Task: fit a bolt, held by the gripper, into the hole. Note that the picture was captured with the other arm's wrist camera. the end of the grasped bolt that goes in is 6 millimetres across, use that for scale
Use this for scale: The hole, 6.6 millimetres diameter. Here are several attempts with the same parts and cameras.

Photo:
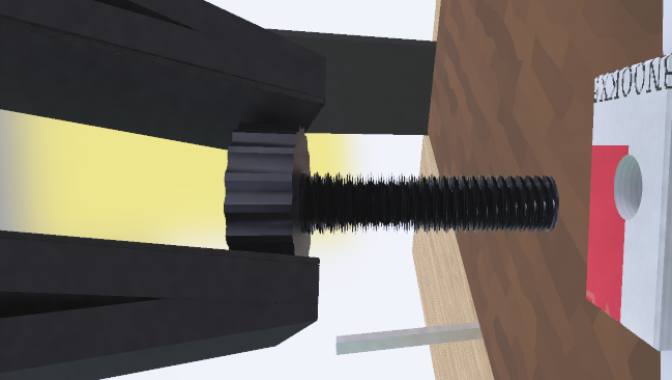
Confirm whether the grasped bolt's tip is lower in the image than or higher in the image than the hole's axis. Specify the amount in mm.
2 mm lower

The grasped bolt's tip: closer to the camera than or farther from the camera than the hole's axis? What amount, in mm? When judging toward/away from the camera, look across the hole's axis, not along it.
4 mm farther

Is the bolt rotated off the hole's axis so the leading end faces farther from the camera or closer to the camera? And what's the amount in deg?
0°
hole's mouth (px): (627, 187)
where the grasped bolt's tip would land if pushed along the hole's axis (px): (612, 203)

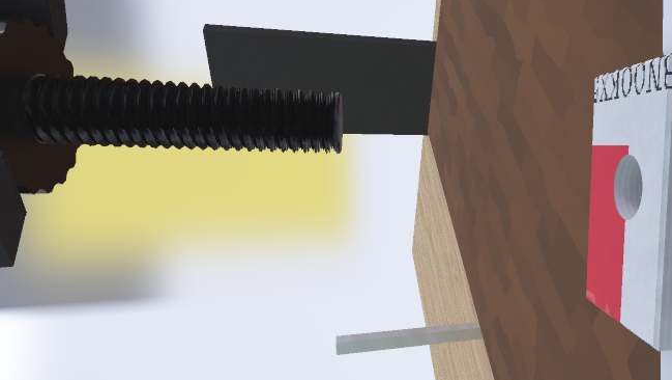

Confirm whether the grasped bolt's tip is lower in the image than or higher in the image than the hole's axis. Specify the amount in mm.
6 mm higher

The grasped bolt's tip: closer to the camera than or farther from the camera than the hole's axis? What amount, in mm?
5 mm farther

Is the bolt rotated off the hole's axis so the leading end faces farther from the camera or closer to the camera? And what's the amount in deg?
0°
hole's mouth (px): (627, 187)
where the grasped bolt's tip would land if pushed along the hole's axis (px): (609, 133)

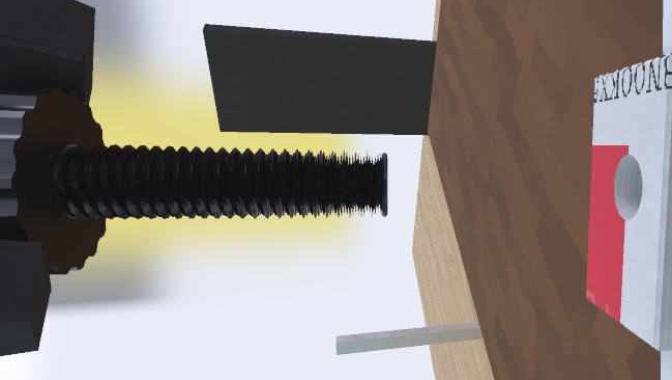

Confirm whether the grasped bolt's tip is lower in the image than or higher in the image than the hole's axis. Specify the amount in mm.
0 mm

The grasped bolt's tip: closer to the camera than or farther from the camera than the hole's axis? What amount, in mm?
0 mm

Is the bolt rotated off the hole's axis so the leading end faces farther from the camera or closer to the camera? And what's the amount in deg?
0°
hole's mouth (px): (627, 187)
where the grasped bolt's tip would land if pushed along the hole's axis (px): (627, 187)

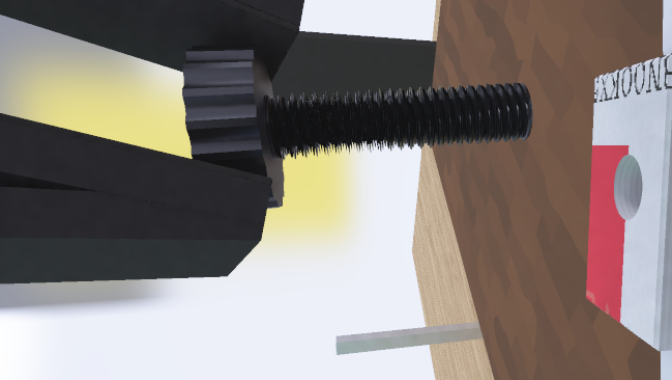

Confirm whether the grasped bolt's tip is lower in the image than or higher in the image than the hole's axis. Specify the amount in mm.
7 mm higher

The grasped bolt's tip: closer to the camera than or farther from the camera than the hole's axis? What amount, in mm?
5 mm farther

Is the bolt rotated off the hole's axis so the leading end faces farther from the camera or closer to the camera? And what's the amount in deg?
3° farther
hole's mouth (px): (627, 187)
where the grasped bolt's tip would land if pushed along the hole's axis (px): (612, 115)

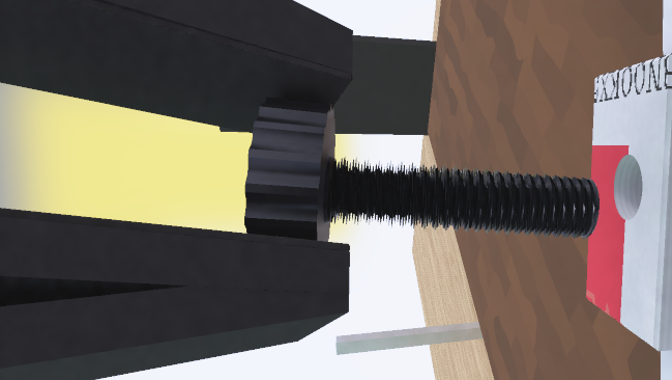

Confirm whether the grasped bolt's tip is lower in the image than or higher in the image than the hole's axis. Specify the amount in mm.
2 mm lower

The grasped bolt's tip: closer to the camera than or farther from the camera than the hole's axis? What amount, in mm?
1 mm closer

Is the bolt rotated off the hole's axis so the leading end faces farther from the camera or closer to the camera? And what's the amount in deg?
0°
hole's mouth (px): (627, 187)
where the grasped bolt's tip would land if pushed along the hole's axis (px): (631, 208)

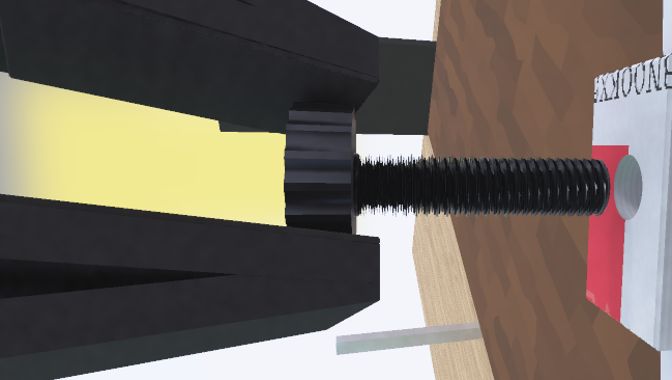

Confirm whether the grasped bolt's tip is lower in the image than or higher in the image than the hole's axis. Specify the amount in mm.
0 mm

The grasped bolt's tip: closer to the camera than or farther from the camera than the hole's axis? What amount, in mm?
2 mm farther

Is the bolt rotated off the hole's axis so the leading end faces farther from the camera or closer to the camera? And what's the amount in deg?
0°
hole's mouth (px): (627, 187)
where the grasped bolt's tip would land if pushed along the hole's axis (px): (620, 187)

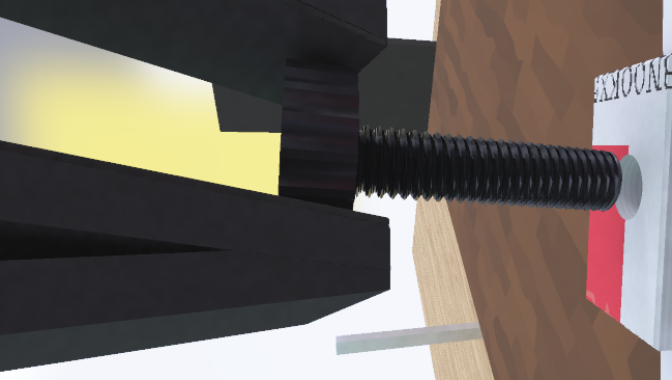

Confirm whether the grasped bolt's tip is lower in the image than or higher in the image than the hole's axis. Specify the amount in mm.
1 mm higher

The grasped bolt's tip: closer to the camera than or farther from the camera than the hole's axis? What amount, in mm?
1 mm closer

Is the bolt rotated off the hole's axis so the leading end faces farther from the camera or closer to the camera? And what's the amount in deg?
8° farther
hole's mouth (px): (627, 187)
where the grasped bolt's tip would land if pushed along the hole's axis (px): (633, 181)

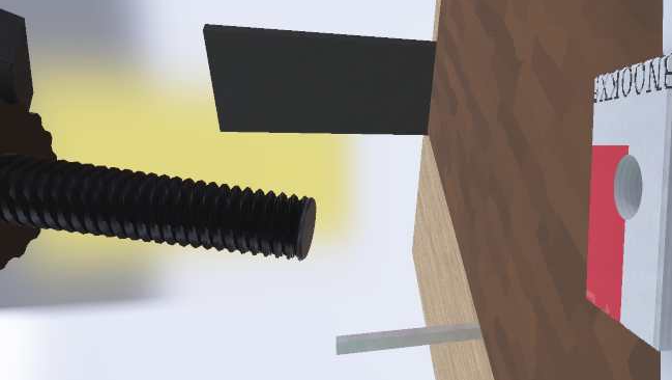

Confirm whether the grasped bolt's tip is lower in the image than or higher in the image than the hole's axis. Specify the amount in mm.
4 mm lower

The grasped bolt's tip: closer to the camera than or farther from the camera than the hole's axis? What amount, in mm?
2 mm farther

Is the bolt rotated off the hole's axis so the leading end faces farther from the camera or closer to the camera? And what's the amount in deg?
4° closer
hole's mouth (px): (627, 187)
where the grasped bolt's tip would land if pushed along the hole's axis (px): (617, 226)
